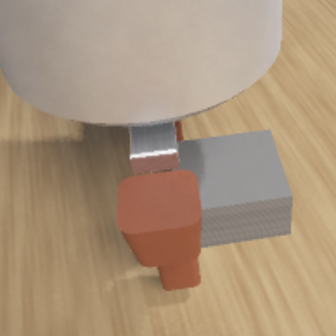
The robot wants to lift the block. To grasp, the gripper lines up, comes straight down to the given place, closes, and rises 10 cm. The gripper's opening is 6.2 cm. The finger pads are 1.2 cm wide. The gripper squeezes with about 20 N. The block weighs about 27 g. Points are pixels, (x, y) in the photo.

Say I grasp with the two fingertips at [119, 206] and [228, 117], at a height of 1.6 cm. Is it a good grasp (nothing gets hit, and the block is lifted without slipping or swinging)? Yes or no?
No
